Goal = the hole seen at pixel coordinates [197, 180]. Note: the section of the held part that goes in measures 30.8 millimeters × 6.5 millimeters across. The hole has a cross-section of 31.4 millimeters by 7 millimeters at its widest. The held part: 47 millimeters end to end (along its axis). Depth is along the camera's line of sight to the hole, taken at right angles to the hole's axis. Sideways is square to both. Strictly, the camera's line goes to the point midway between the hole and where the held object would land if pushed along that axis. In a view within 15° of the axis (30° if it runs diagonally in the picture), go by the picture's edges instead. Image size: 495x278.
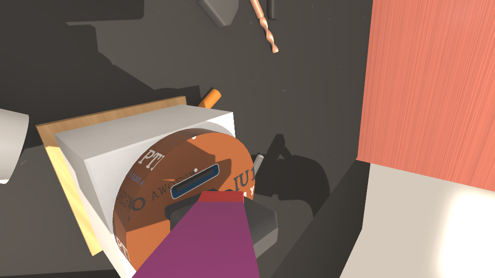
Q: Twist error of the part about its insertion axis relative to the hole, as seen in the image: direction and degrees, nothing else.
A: clockwise 11°

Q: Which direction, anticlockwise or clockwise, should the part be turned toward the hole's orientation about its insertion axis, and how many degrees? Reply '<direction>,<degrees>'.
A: anticlockwise,11

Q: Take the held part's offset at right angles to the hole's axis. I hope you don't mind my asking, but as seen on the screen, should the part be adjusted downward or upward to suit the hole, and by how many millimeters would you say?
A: Upward, 11.0 mm
